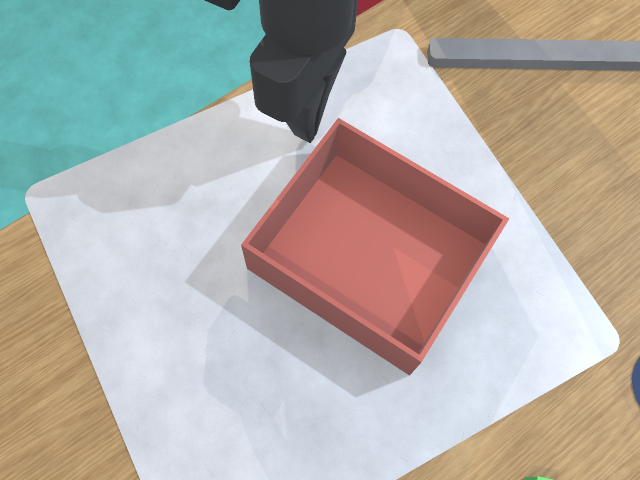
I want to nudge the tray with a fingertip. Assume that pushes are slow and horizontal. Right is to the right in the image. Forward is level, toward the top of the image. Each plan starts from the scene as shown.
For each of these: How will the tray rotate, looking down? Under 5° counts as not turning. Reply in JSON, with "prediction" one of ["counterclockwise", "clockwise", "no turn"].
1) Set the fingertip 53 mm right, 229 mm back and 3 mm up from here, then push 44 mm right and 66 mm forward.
{"prediction": "counterclockwise"}
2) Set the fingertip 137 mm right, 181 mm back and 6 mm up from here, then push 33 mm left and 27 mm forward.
{"prediction": "no turn"}
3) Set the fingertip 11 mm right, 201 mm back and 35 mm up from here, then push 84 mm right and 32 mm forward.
{"prediction": "counterclockwise"}
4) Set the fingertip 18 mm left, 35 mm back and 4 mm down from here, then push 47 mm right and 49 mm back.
{"prediction": "no turn"}
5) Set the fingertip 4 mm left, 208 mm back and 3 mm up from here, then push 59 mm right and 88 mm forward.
{"prediction": "no turn"}
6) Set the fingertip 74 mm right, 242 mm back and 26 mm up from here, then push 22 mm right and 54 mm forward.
{"prediction": "counterclockwise"}
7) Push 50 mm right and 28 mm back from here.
{"prediction": "clockwise"}
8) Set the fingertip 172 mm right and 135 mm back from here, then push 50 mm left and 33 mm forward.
{"prediction": "counterclockwise"}
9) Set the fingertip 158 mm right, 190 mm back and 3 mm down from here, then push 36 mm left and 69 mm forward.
{"prediction": "counterclockwise"}
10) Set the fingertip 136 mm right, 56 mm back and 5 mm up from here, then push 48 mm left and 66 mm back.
{"prediction": "clockwise"}
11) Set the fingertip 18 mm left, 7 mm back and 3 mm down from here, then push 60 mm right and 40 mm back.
{"prediction": "clockwise"}
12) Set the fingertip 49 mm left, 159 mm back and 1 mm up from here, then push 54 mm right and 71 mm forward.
{"prediction": "clockwise"}
